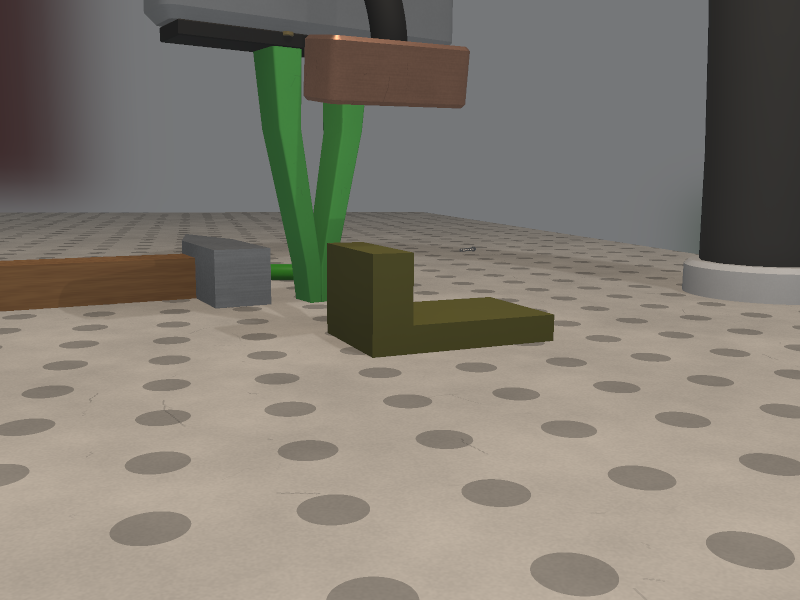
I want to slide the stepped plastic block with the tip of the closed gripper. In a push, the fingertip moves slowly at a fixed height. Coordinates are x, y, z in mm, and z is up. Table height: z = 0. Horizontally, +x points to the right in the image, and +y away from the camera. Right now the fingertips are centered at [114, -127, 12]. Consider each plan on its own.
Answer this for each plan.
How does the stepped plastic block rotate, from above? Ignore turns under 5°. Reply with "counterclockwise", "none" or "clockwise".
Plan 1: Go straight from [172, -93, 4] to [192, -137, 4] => clockwise
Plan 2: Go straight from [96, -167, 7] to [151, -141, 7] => clockwise
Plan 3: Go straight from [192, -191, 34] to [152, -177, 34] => clockwise
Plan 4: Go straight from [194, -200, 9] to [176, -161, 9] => counterclockwise
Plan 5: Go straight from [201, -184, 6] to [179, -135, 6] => counterclockwise
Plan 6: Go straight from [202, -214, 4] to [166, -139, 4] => counterclockwise
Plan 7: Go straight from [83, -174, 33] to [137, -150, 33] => clockwise
